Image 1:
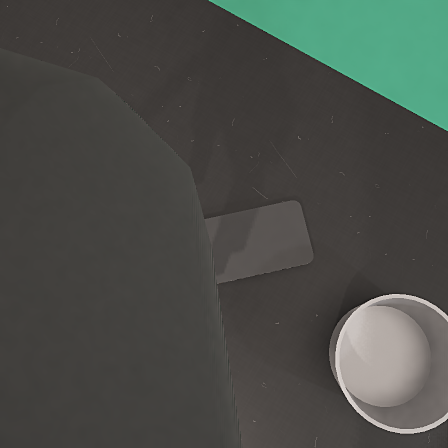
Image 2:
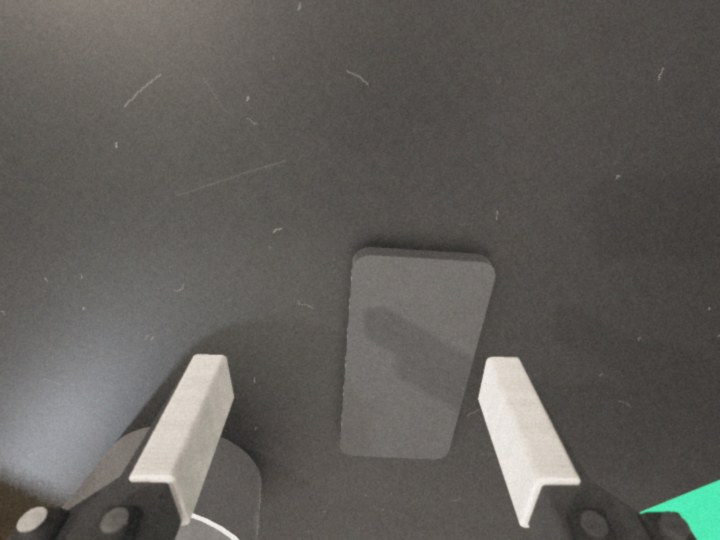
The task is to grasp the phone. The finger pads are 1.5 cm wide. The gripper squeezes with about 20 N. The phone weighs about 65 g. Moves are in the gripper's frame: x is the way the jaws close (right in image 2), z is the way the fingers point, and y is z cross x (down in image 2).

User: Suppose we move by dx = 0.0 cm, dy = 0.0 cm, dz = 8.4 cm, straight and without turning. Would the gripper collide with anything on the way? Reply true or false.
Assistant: true
